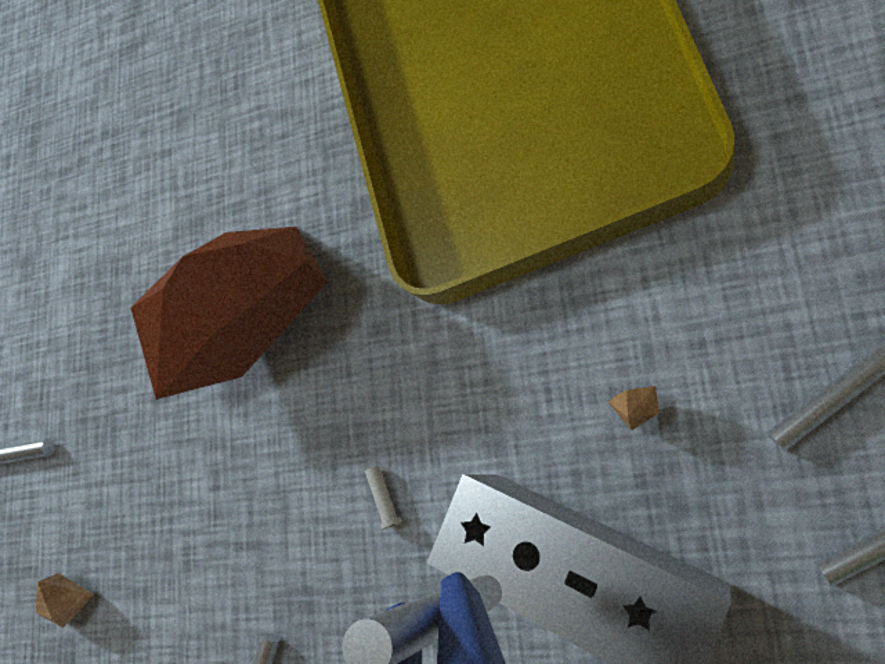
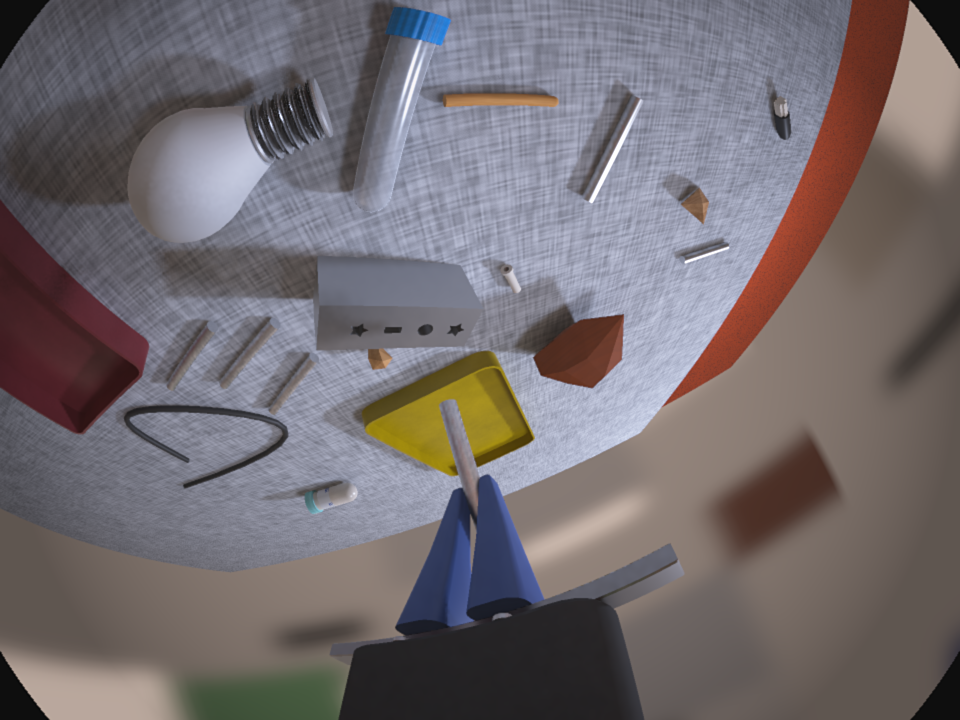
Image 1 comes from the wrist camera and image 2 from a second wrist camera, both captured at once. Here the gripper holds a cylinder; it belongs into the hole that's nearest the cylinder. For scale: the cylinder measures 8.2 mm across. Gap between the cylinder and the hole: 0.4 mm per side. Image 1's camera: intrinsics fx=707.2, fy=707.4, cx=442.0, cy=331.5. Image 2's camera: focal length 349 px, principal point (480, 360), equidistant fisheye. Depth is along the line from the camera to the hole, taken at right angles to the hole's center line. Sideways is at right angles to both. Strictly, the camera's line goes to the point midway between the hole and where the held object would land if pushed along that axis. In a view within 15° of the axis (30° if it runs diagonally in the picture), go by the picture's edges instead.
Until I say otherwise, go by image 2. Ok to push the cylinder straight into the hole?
No. Tilt the cylinder's back end 4 degrees right, pivoting on its leading end. Move the cylinder 2.1 mm right and 4.0 mm away from the camera. Then push it straight in.
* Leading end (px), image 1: (486, 592)
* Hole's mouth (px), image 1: (526, 556)
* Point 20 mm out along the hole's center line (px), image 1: (508, 563)
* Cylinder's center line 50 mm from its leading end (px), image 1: (419, 623)
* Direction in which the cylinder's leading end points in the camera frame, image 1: [0.30, 0.23, 0.93]
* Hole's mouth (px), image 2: (425, 329)
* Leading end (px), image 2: (447, 403)
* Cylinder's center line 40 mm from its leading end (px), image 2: (472, 486)
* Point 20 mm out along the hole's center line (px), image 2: (435, 358)
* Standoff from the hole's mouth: 49.2 mm
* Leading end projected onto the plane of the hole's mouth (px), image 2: (420, 326)
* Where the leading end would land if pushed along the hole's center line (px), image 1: (533, 569)
